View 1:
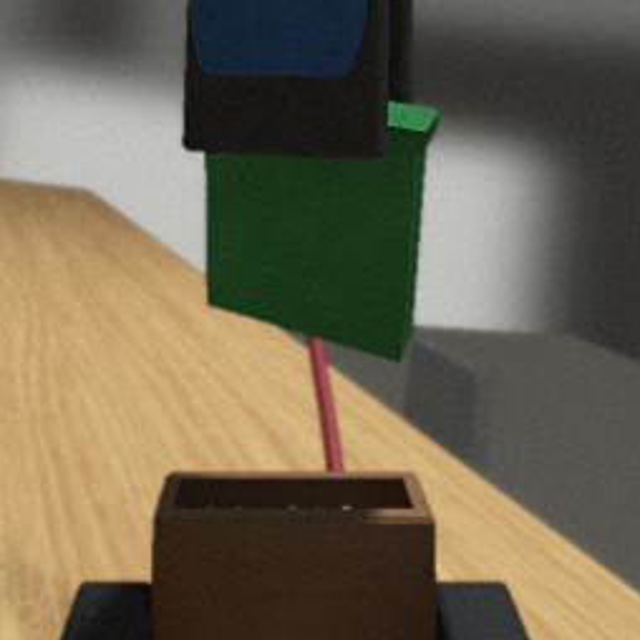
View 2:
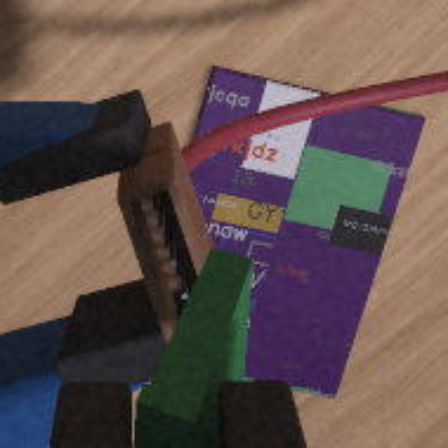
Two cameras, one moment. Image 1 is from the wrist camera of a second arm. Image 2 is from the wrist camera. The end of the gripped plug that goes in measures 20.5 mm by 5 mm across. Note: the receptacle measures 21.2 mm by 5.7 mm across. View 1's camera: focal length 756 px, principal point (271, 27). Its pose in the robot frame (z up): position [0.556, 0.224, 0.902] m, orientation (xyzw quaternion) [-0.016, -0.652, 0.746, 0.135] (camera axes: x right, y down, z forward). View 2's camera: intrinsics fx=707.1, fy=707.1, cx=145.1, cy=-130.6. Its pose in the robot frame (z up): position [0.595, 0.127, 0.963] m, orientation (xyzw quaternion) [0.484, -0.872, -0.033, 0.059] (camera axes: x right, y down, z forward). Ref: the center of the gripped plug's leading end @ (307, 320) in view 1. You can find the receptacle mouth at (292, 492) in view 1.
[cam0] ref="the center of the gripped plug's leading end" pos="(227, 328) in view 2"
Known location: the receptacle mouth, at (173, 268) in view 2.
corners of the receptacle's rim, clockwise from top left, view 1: (180, 477), (403, 477), (414, 508), (172, 508)
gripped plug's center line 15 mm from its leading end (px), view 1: (311, 186)
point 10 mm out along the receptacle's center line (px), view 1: (292, 378)
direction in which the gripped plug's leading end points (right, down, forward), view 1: [-0.01, 0.96, 0.27]
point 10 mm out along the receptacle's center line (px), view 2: (175, 312)
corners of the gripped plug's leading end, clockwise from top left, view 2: (212, 244), (253, 257), (242, 410), (202, 395)
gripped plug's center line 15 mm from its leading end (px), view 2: (189, 435)
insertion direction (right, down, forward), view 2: [0.01, 0.02, 1.00]
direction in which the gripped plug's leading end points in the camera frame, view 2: [0.36, -0.12, 0.92]
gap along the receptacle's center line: 13.7 mm
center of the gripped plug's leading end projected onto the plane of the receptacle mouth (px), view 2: (217, 266)
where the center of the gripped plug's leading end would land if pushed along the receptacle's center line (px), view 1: (308, 463)
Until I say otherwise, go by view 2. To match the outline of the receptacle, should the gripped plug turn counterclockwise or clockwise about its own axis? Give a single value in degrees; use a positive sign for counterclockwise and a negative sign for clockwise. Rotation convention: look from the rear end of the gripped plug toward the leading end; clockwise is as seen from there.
24
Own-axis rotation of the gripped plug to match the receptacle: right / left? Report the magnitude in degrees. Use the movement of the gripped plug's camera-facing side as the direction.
left, 24°
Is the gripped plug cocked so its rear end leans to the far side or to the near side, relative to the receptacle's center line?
far side
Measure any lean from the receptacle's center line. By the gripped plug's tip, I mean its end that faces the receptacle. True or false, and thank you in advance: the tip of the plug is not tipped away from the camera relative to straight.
True
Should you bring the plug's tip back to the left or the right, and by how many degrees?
The left, 22°
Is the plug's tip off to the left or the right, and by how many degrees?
The right, 22°
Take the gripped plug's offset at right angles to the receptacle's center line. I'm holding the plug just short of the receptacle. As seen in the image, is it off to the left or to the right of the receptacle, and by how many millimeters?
To the right, 6.1 mm
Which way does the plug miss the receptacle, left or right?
right
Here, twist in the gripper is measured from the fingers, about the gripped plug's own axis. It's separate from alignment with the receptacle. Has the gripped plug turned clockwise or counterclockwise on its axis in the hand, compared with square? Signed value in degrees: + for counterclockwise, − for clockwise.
-4
